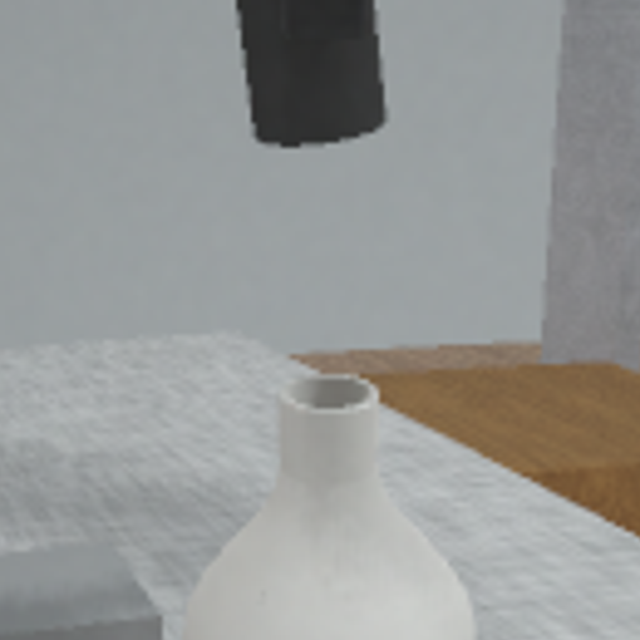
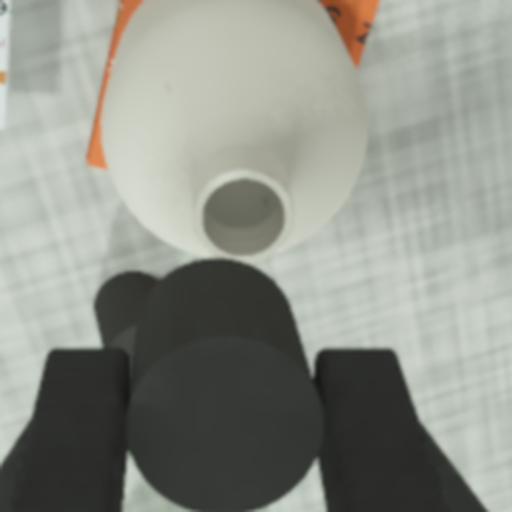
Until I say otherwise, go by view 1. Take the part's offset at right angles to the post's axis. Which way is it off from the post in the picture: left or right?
Left
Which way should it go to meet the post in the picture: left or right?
Right
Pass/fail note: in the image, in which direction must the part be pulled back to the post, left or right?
Right
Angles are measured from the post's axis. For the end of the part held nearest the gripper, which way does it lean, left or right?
left
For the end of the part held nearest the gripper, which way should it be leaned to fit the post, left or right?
right
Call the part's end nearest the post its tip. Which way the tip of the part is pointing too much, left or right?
It points too much to the right.
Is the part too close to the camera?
Yes.
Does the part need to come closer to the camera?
No.
